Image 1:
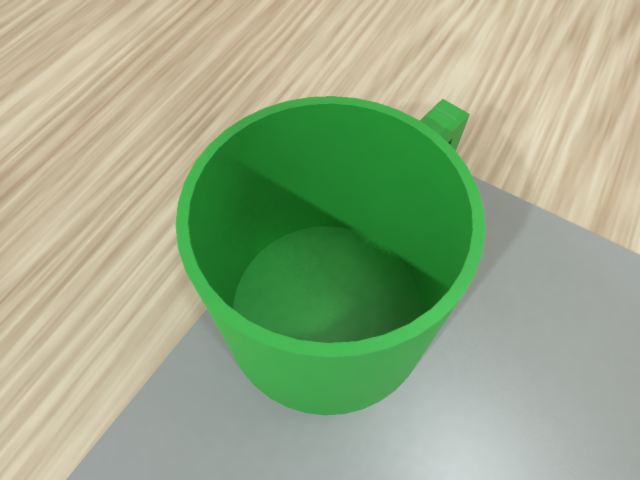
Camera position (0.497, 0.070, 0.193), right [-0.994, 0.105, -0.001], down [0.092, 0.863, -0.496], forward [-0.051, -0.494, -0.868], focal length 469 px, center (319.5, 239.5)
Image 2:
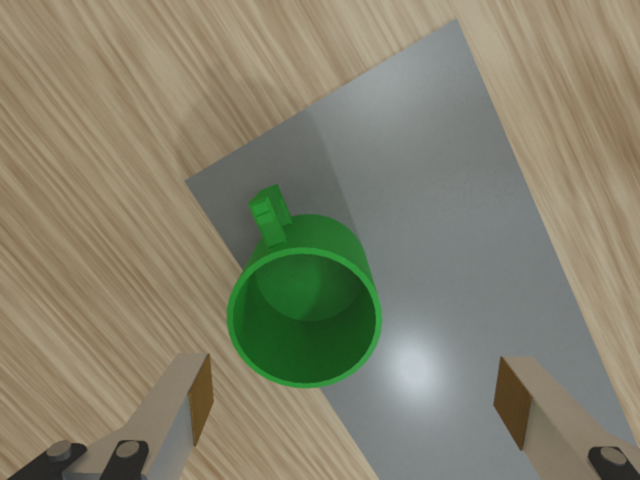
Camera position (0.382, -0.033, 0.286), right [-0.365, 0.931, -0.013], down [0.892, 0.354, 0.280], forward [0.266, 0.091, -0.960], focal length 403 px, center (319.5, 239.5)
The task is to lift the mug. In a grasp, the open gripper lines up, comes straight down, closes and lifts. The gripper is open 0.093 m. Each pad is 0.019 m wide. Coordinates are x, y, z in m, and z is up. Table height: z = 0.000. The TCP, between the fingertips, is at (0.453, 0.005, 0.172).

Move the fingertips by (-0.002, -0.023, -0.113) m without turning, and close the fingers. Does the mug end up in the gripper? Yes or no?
Yes

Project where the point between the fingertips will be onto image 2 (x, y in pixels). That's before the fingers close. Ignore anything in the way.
(306, 247)

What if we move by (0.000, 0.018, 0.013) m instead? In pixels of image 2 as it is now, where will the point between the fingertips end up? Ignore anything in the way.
(413, 426)

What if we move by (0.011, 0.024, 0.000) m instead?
(406, 427)

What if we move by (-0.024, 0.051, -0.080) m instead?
(452, 278)

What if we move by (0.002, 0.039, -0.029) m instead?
(436, 372)
